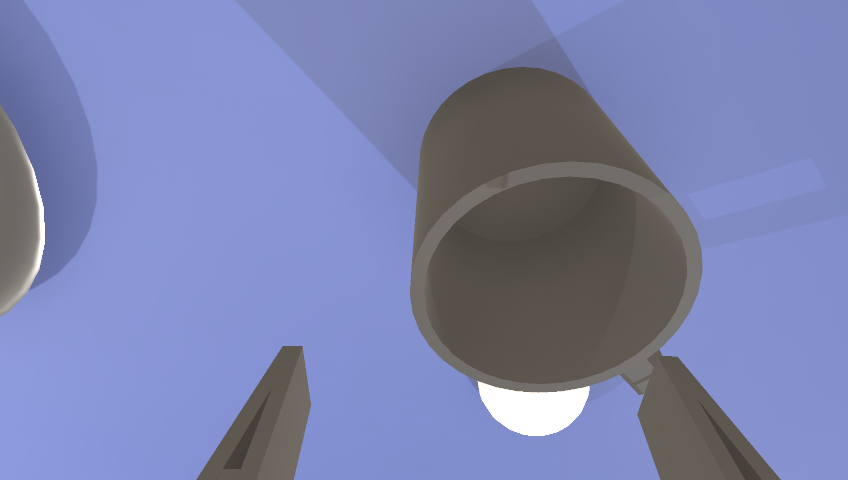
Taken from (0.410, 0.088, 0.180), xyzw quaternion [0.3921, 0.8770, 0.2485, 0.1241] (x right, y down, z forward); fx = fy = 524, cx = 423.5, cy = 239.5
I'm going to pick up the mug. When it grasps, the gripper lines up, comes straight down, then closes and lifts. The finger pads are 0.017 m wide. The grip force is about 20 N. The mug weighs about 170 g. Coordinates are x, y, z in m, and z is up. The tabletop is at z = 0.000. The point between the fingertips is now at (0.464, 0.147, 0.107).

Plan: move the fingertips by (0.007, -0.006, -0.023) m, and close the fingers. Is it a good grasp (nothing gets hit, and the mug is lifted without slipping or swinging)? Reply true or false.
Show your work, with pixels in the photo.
Open fingertips: (289, 305) and (575, 313)
Their height above the table: 0.084 m
Way in: clear.
Between the pads: nothing. They close 0.006 m short of it.
Answer: false
